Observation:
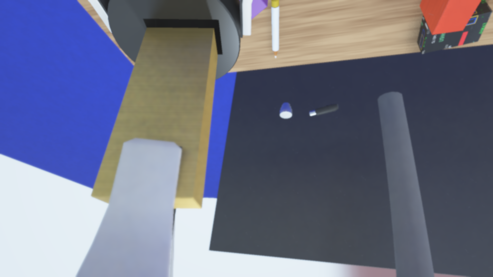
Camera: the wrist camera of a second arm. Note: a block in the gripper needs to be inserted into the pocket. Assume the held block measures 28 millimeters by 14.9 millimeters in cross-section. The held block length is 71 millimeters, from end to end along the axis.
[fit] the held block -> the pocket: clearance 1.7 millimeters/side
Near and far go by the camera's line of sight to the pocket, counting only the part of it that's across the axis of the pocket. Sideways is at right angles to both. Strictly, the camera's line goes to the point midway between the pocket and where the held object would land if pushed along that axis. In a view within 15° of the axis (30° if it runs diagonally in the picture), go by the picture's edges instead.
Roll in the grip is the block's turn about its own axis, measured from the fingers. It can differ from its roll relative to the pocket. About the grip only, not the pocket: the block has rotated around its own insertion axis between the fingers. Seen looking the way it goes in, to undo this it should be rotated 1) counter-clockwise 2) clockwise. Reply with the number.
2

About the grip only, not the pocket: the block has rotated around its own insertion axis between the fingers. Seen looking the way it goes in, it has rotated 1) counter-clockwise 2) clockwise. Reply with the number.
1

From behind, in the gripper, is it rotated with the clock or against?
against

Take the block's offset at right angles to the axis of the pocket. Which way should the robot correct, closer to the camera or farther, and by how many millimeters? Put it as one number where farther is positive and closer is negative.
-1.0 mm

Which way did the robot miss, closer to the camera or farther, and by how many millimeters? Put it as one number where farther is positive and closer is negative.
+1.0 mm
